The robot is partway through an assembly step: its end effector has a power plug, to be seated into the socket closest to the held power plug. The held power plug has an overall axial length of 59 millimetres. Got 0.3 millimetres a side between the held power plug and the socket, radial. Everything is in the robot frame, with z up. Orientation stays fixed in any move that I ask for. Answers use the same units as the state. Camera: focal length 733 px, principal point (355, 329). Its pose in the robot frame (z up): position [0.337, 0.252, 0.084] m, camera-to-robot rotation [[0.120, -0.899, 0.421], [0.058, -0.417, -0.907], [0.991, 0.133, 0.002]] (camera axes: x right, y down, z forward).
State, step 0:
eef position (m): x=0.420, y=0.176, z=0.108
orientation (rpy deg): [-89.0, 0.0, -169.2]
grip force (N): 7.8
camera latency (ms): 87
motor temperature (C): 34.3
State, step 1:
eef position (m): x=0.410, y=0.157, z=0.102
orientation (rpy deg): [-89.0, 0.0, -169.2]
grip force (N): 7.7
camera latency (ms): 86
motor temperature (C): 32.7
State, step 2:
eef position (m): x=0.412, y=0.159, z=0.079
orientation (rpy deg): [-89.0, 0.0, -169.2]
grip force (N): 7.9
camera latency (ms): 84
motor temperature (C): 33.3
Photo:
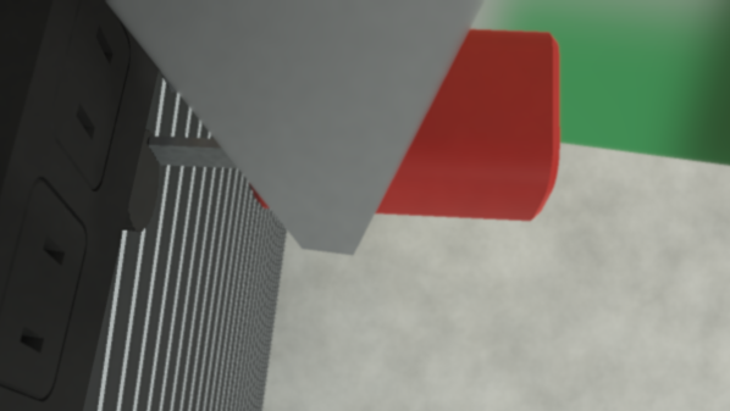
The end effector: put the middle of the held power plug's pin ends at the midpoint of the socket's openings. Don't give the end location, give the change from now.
x=0.000, y=0.005, z=-0.008
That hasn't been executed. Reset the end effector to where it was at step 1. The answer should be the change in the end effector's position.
x=-0.002, y=-0.002, z=0.023
